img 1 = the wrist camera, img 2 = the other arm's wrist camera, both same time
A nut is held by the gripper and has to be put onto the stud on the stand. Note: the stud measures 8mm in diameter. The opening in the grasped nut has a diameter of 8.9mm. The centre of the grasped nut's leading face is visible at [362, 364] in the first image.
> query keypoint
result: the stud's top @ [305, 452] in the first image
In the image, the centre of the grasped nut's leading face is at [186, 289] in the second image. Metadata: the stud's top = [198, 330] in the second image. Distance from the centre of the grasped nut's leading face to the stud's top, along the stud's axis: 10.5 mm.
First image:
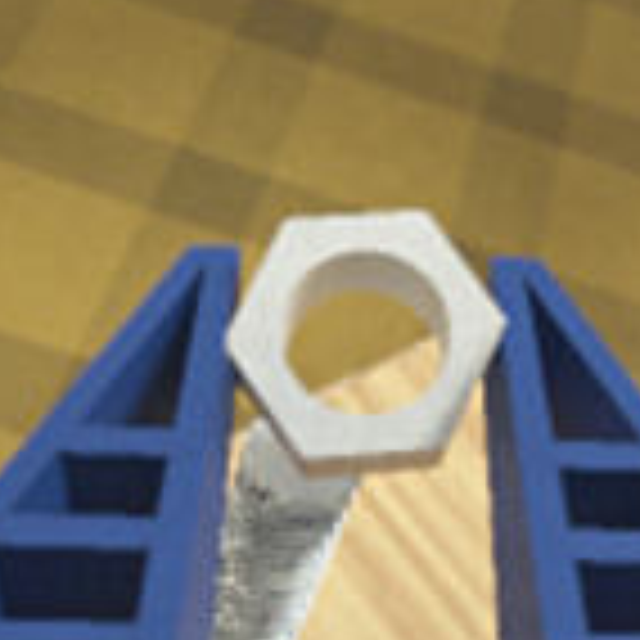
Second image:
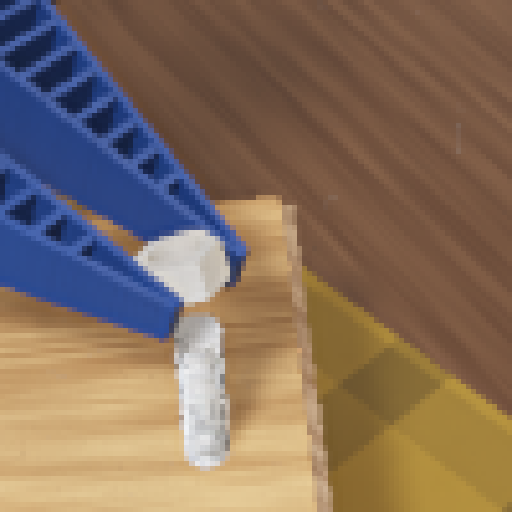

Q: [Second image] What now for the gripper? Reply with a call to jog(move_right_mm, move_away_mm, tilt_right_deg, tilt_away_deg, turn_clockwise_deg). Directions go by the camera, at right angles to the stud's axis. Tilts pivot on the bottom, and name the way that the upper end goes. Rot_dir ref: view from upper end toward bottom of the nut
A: jog(1.3, 0.7, 11, -22, 0)

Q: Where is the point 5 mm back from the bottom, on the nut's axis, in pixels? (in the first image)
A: [364, 340]

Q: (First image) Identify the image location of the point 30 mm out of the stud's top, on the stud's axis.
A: [425, 97]

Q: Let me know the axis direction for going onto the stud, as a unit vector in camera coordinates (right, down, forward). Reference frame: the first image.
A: [-0.25, 0.58, 0.77]

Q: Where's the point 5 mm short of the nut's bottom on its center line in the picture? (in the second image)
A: [177, 260]

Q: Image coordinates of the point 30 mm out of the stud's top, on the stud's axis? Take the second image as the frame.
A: [186, 194]

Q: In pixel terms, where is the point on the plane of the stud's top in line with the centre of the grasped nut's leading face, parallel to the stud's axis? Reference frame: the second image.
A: [190, 334]

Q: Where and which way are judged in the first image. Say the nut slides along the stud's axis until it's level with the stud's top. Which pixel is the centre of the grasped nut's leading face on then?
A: [326, 462]

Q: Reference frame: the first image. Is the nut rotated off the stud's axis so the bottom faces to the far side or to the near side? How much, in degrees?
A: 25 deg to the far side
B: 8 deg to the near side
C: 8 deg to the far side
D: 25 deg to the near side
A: A

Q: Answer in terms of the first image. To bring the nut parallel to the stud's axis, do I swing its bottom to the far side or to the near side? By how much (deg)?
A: near side, 25 deg
